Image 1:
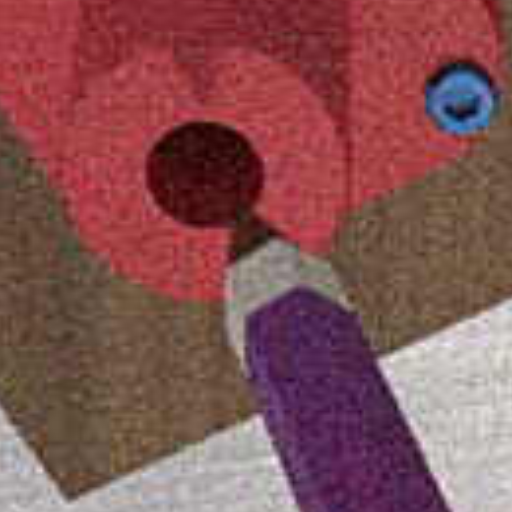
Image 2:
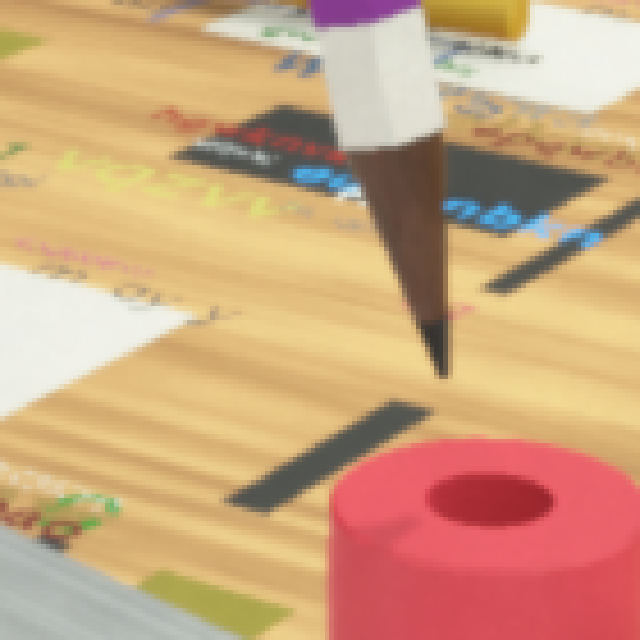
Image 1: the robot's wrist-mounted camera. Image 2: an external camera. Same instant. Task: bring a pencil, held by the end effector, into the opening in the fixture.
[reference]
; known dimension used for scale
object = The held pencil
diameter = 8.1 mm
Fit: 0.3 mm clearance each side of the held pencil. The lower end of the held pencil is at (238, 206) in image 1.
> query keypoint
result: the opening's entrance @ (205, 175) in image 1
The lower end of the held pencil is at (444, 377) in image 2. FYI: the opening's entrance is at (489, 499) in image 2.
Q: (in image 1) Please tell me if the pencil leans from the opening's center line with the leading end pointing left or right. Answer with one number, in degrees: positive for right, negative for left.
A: -9.8

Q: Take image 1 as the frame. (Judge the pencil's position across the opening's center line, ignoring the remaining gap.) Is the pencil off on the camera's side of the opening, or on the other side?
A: the camera's side

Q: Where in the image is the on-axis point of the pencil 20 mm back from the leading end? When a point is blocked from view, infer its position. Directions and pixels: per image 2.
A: (383, 90)

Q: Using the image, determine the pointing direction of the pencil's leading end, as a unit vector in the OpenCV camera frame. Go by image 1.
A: [-0.24, -0.53, 0.81]

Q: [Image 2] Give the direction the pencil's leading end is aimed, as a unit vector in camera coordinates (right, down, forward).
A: [0.20, 0.96, 0.19]

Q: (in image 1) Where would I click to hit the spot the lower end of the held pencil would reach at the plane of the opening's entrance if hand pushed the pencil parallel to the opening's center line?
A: (241, 151)

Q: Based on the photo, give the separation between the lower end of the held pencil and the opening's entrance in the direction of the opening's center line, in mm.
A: 8.3 mm

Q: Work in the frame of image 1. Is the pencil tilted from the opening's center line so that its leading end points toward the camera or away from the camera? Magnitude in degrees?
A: Away, 9.1°

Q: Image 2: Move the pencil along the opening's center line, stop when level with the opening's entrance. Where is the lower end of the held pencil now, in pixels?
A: (441, 492)

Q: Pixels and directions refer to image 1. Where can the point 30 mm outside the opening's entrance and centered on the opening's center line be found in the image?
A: (190, 392)

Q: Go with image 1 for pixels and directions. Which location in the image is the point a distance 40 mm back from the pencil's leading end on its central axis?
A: (340, 436)

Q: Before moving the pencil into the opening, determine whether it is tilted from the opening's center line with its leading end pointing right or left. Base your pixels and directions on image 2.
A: Right

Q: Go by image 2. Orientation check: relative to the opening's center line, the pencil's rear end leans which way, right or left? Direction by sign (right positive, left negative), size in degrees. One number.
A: -12.8

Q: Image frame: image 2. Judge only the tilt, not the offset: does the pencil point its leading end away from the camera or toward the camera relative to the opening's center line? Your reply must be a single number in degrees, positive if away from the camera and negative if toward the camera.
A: -3.5

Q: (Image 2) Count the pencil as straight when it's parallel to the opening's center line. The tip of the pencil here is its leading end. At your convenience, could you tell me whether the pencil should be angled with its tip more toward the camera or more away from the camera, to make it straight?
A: Away
